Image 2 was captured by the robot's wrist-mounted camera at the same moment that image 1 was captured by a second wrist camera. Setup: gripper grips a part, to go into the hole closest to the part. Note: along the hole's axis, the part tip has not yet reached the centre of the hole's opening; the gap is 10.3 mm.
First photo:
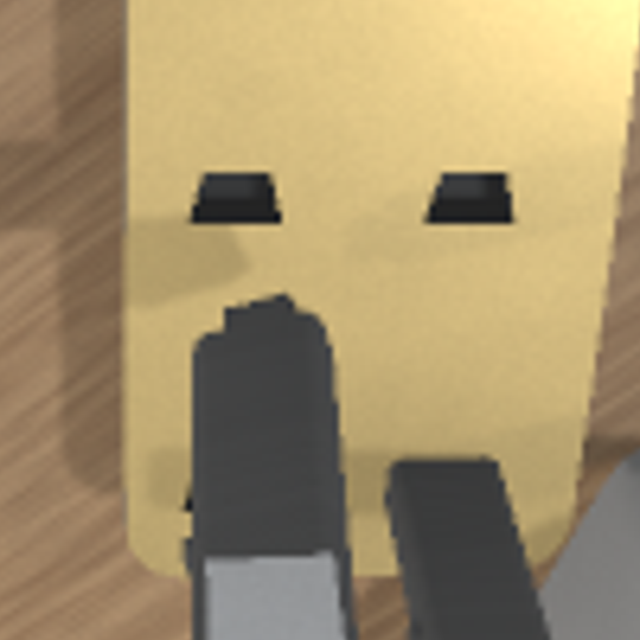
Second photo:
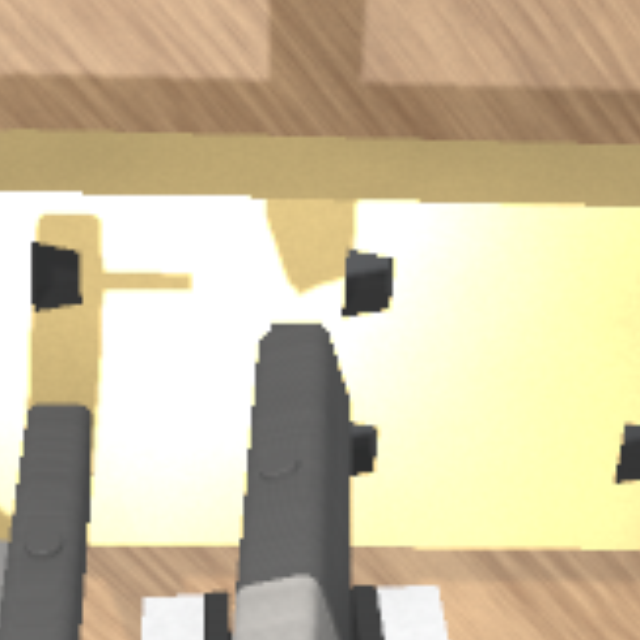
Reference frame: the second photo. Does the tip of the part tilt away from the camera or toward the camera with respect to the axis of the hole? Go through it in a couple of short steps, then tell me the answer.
If it were straight, the part would be seen about 34° from end-on
It's seen about 31° from end-on
Its rear end leans 34 - 31 = 3° toward the camera, so its tip points away from the camera
Final answer: Away
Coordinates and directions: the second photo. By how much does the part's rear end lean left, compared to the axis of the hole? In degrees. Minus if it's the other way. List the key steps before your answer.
Tip at (305, 349)
30 mm back along its center line: (298, 516)
If it were straight, that would be at (323, 530)
The difference has a component of 22.3 px left
At about 10.93 px/mm, that's 22.3 / 10.93 = 2.0 mm
Its rear end leans asin(2.0 / 30) = 4° that way, so its tip points right
Final answer: +4
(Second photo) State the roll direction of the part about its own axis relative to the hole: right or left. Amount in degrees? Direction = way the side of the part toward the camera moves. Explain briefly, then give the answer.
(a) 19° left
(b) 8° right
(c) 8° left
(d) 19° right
Across its tip, its midline runs from (283, 354) to (328, 344)
Matched to the hole, that would run from (282, 348) to (329, 351)
So it's rolled about 19° left
Final answer: a
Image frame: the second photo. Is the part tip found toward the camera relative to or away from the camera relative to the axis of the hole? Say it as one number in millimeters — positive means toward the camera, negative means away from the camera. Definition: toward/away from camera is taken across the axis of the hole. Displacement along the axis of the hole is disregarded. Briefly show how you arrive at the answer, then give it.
The second photo: tip at (305, 349), hole at (368, 284)
The first photo: tip at (262, 320), hole at (236, 198)
Let g be the gap along the axis, d the offset away from the second photo's camera, and s the offset to the right in the second photo
s ≈ -7.7 mm
In the second photo it looks 5.9 mm out along the axis: 0.53 g + 0.85 d + 0.03 s = 5.9
In the first photo it looks 0.9 mm across the axis (right is positive): 1.0 d - 0.02 s = 0.9
Solving: g = 10.4 mm, d = 0.7 mm
Final answer: -0.7
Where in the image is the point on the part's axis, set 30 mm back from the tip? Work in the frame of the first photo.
(271, 533)
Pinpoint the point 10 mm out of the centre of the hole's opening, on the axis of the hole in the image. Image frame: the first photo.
(243, 249)
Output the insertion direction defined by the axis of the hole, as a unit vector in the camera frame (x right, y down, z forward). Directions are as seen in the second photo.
[-0.04, -0.53, 0.84]
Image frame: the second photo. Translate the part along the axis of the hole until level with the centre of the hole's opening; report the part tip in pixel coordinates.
(300, 298)
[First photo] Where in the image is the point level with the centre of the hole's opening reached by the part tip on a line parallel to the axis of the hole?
(254, 266)
